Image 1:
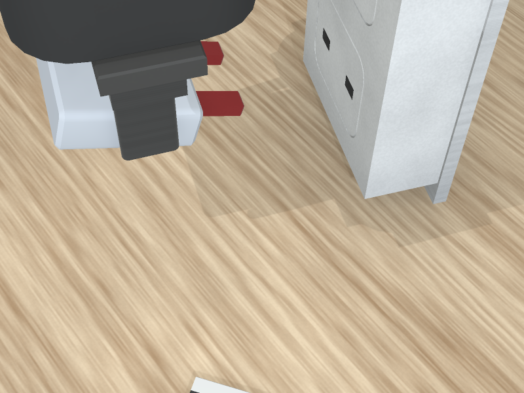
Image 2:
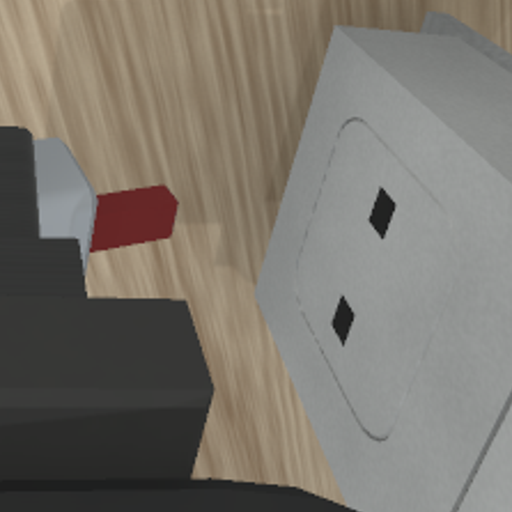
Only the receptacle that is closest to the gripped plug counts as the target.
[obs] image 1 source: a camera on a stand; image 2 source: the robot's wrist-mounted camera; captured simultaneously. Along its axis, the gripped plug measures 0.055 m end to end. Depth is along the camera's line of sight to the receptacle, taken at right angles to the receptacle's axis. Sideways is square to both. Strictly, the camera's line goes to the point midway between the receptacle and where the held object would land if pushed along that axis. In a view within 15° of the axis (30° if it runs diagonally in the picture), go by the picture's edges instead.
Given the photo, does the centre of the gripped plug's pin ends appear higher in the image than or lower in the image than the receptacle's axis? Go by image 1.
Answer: Higher

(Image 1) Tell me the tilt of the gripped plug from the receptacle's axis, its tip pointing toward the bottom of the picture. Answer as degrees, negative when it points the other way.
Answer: 10

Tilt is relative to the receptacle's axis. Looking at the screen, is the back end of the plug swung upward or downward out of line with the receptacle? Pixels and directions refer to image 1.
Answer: upward

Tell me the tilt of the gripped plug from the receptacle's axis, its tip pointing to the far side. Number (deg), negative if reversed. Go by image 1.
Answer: 12

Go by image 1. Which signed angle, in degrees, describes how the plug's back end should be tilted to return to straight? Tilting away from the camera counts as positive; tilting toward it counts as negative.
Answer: +12°

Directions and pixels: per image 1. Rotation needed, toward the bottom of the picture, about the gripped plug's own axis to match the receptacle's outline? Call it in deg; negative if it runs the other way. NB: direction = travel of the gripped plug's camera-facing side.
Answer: 0

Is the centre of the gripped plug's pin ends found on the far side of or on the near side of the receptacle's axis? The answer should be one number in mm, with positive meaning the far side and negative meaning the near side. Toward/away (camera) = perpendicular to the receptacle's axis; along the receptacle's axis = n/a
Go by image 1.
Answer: -2

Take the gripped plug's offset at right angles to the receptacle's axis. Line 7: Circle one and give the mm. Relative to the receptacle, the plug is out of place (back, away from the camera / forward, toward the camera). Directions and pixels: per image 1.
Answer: Forward, toward the camera, 2 mm
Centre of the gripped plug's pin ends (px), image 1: (230, 77)
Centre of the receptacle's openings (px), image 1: (337, 62)
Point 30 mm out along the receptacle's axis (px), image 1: (244, 80)
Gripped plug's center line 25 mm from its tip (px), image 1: (150, 77)
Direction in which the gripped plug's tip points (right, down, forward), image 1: [0.92, -0.05, 0.40]
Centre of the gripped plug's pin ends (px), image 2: (158, 269)
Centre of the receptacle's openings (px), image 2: (361, 268)
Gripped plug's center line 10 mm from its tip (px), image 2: (98, 281)
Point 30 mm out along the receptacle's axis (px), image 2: (182, 259)
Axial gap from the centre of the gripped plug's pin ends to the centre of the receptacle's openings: 34 mm
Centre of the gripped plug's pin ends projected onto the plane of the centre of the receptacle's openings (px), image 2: (368, 278)
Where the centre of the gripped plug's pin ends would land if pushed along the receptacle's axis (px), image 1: (338, 57)

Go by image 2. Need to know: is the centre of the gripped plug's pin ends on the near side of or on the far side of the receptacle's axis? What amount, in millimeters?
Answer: Near side, 2 mm

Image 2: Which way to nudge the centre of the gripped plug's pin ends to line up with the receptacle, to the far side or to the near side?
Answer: Far side
